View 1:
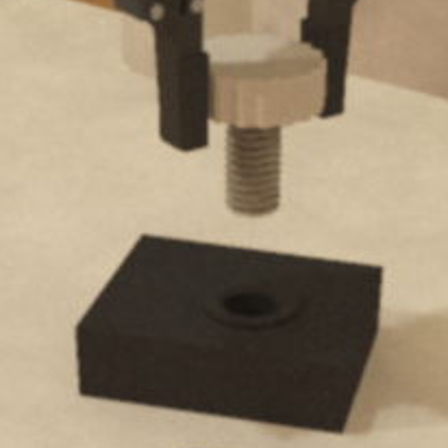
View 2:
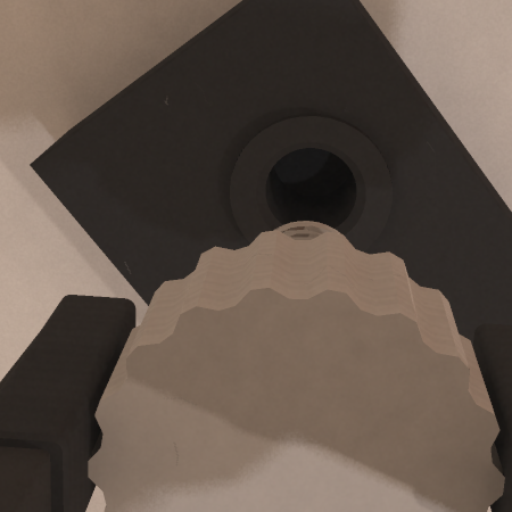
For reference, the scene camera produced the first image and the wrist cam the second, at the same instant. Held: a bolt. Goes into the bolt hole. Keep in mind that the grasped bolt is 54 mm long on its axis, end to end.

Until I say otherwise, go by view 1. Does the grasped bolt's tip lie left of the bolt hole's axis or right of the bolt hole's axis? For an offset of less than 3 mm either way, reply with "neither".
neither
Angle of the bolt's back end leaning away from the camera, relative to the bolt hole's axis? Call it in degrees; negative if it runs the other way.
-0.2
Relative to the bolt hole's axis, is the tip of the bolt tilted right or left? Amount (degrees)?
0.3 deg right
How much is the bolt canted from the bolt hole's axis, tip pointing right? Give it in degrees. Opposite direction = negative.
0.3
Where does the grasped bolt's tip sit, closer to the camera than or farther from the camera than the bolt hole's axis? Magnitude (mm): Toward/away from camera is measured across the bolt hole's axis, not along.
0.1 mm farther
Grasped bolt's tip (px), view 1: (252, 206)
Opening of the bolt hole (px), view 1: (250, 300)
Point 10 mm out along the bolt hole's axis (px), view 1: (251, 276)
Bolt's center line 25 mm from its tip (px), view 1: (253, 139)
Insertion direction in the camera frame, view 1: [-0.06, 0.81, 0.59]
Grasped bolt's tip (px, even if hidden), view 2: (305, 269)
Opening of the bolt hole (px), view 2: (310, 194)
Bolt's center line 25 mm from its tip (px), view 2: (301, 343)
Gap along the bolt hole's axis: 37.8 mm
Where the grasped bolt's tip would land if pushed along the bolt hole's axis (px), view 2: (310, 195)
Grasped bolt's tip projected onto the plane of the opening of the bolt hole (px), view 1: (250, 300)
